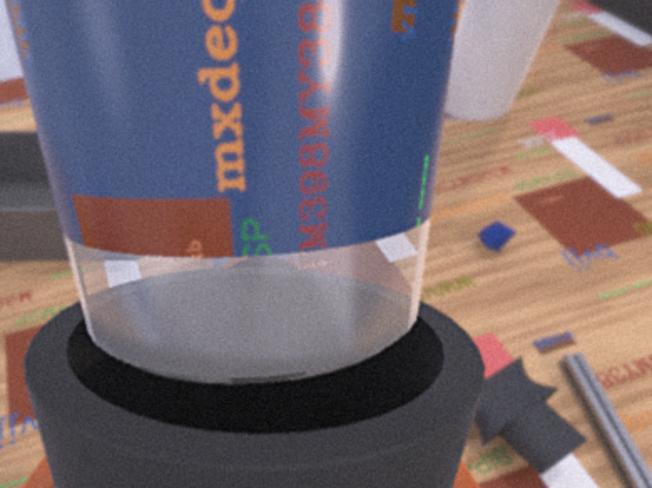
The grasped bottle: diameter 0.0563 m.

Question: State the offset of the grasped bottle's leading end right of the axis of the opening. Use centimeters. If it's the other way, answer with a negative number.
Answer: -0.07
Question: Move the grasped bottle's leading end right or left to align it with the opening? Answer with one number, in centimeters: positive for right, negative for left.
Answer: +0.07
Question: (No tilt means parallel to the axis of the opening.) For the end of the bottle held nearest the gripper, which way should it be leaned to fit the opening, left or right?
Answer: right
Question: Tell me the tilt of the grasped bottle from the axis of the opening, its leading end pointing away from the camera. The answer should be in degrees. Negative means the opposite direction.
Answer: 0
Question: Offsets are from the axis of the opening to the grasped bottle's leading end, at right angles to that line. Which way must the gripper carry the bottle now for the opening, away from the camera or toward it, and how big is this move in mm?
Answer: Toward the camera, 3.6 mm.
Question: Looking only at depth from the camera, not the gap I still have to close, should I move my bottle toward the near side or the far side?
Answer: Toward the near side.
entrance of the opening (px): (256, 327)
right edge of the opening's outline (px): (433, 330)
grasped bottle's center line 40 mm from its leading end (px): (237, 33)
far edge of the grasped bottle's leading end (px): (254, 268)
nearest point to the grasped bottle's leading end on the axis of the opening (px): (257, 318)
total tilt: 4°
